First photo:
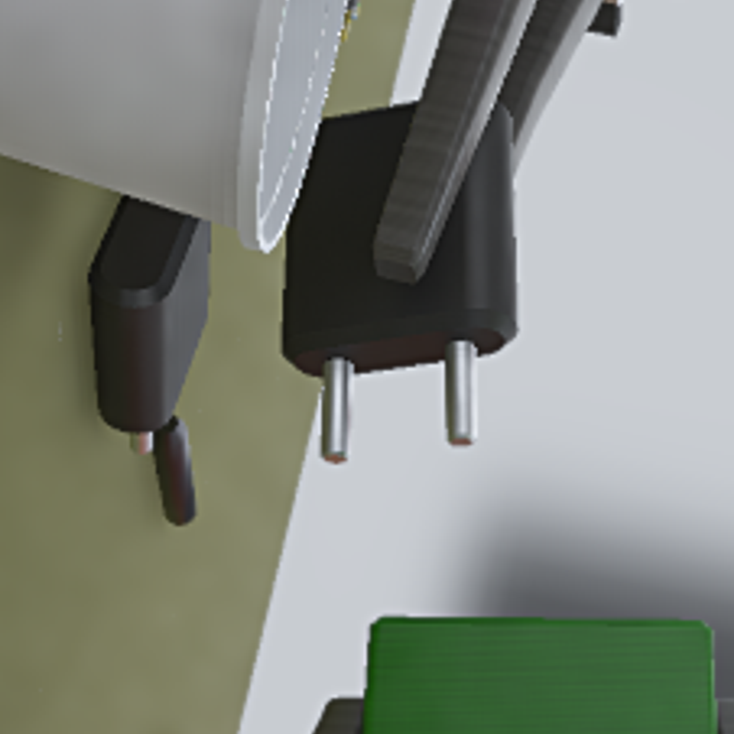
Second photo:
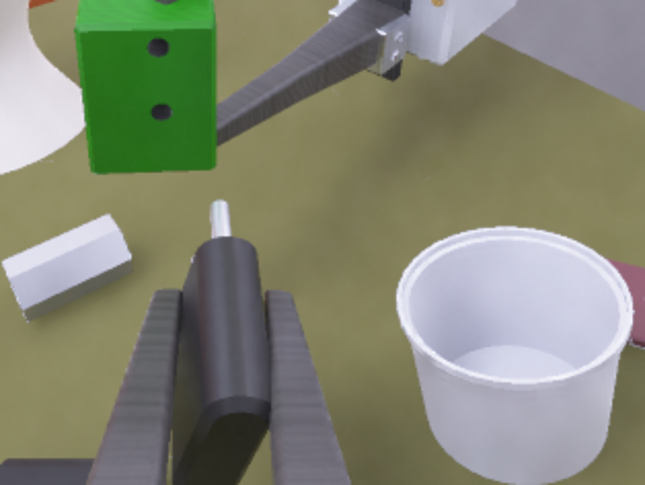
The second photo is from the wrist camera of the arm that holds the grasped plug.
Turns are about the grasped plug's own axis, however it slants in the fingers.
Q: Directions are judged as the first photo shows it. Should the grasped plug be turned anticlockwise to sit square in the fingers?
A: no

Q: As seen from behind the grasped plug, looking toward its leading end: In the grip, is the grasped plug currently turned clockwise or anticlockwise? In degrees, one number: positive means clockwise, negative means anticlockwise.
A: 14

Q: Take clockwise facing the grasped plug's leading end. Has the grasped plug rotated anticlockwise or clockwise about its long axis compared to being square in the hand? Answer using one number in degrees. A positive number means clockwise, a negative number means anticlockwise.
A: -14
